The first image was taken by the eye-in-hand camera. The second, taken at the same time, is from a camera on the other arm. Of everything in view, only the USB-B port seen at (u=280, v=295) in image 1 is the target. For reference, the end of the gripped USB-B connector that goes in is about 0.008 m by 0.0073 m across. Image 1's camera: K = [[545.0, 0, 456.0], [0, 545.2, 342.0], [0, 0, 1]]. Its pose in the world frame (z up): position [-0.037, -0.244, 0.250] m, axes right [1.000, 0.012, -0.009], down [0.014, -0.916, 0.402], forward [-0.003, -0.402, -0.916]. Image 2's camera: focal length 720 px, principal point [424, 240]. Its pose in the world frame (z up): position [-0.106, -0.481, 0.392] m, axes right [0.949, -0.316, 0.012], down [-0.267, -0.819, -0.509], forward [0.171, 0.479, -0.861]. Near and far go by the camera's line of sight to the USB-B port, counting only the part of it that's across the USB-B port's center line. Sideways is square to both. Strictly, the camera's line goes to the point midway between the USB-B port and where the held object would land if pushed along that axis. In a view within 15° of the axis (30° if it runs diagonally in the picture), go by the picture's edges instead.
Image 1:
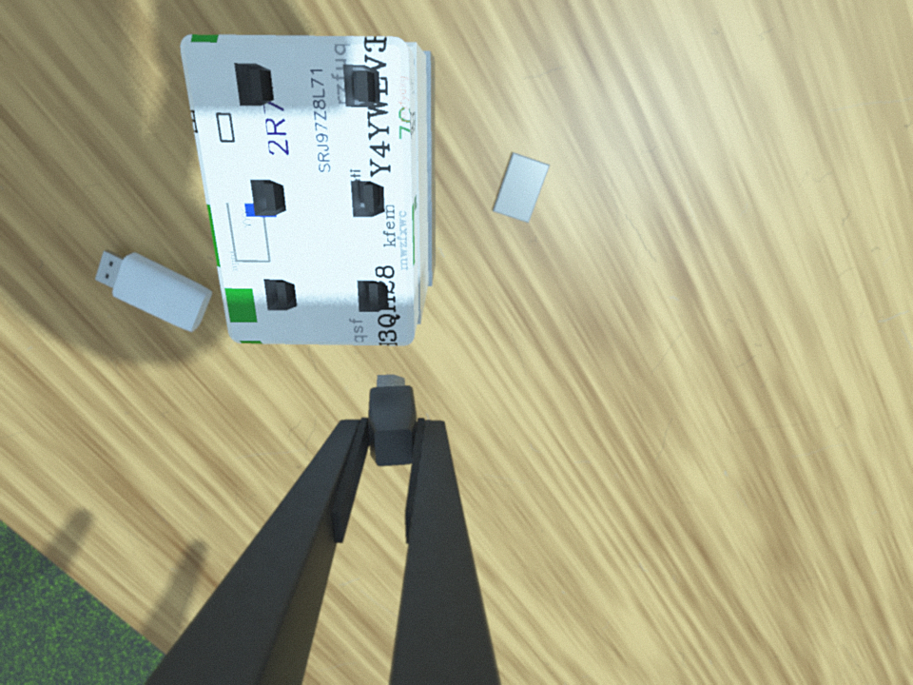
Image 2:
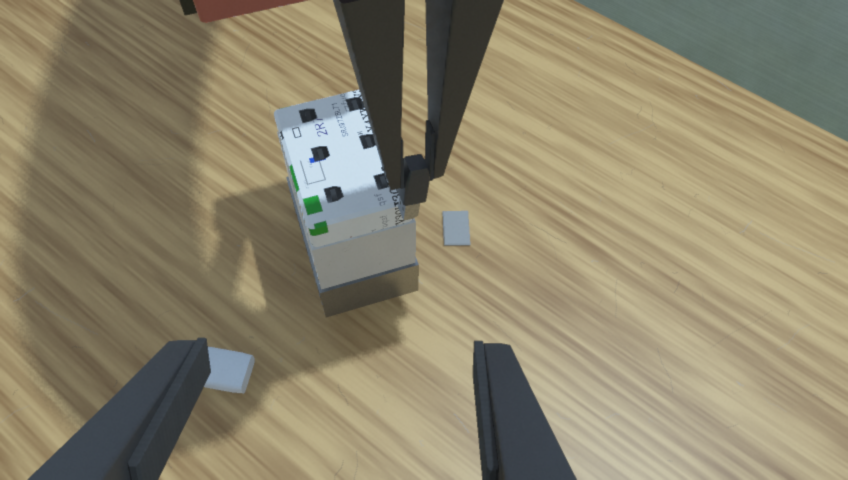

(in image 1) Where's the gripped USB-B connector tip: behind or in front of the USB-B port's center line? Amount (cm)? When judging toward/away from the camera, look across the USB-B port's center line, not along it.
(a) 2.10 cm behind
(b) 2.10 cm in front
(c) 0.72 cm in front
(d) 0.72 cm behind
d

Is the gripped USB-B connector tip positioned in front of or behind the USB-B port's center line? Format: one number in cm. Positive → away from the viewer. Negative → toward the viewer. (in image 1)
+0.72

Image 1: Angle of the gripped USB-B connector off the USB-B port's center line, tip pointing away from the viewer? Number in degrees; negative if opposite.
+8
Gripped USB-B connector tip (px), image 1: [391, 387]
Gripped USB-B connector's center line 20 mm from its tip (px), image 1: [392, 421]
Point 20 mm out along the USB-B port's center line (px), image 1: [254, 323]
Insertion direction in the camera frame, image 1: [0.01, -0.40, 0.92]
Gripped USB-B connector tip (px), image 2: [408, 212]
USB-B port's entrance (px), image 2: [333, 193]
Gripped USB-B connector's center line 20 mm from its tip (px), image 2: [412, 182]
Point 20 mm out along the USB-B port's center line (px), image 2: [329, 168]
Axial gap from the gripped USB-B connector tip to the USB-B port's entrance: 0.55 cm
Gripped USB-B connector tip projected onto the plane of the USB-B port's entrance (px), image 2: [408, 219]
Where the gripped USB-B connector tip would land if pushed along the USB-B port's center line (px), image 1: [393, 378]

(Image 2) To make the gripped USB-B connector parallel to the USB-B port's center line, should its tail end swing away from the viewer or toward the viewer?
Toward
